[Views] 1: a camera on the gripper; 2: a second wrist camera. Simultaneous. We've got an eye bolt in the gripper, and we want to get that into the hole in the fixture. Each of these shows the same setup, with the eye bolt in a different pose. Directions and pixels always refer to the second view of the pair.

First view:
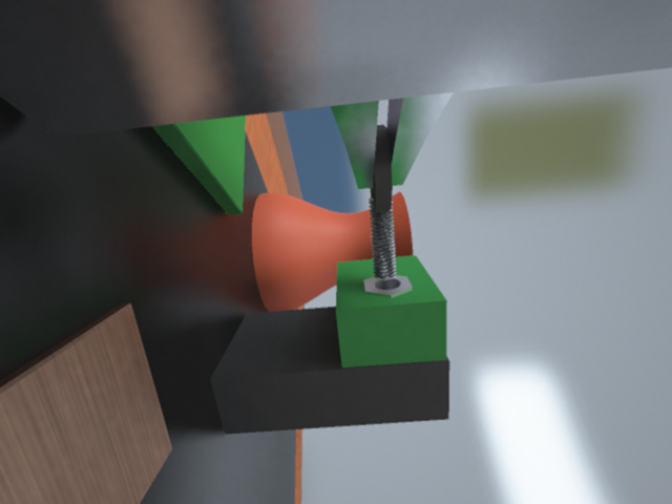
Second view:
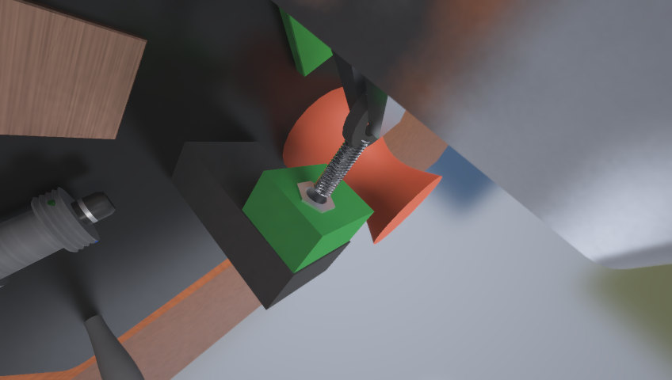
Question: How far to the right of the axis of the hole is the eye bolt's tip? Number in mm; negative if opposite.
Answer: 0.8
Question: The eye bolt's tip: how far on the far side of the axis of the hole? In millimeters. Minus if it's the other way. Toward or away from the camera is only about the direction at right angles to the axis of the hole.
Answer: 3.0
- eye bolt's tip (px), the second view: (321, 190)

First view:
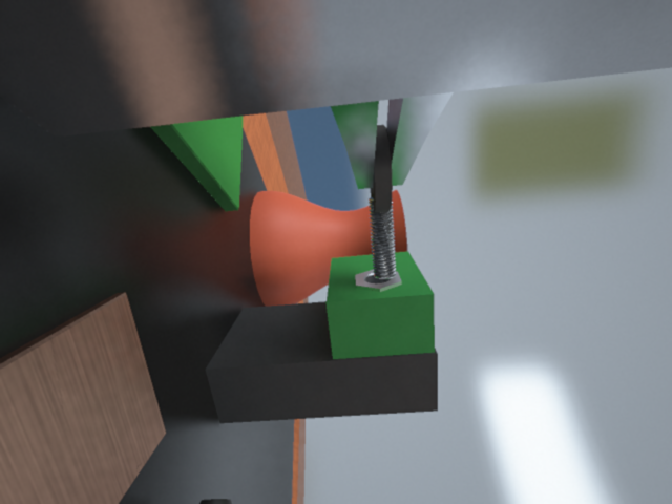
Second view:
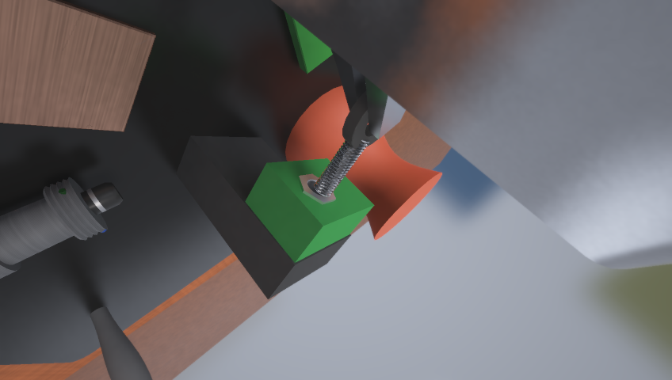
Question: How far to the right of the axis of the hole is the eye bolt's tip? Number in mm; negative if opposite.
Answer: 2.7
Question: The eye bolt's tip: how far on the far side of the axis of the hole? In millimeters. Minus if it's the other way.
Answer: -1.6
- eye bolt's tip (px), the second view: (322, 190)

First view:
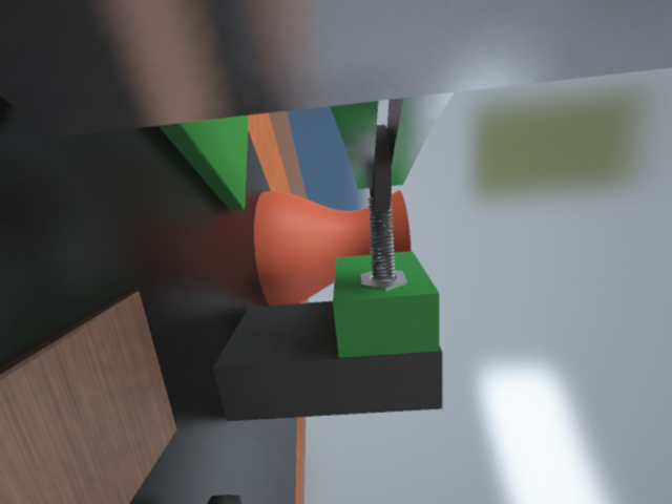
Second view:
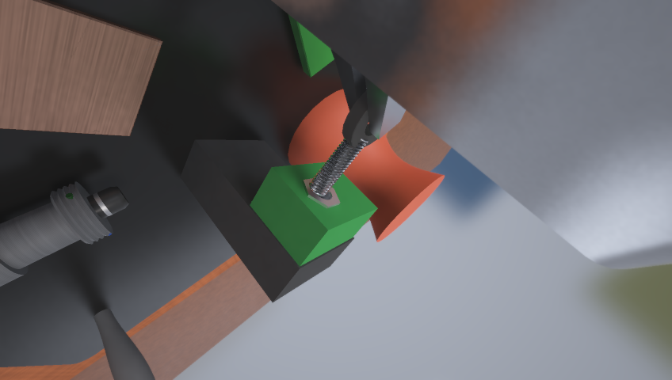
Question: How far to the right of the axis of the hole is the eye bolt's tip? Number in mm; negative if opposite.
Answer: -2.6
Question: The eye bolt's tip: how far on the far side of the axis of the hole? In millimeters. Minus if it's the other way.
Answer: -5.1
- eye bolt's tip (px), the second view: (317, 189)

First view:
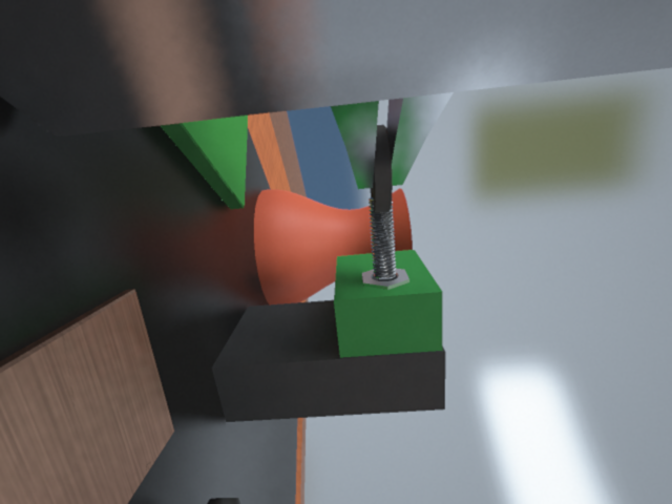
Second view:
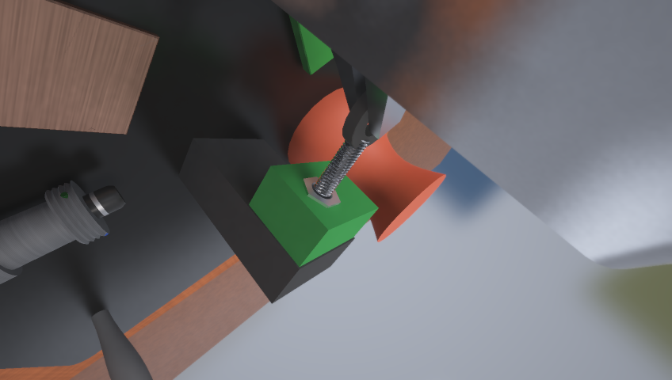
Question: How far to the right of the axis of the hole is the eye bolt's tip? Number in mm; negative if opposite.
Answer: 0.0
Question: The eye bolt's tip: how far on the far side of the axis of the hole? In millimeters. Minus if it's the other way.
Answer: 0.0
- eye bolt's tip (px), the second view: (322, 190)

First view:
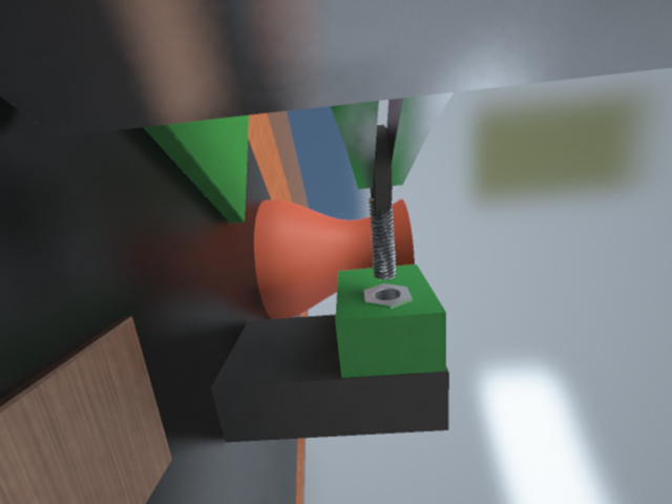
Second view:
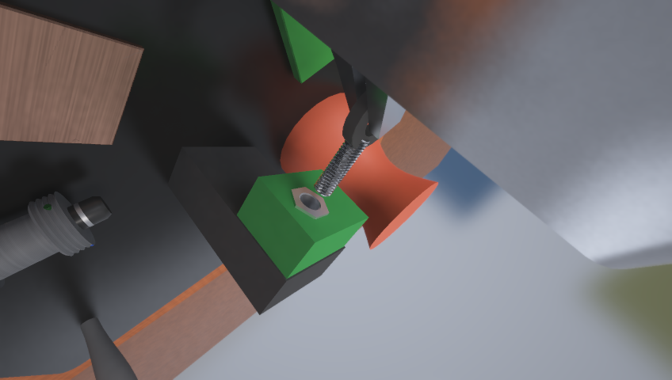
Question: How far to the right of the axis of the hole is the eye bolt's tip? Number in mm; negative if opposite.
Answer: 1.5
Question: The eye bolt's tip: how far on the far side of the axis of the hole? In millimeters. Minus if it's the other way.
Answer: 3.8
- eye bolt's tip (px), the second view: (322, 190)
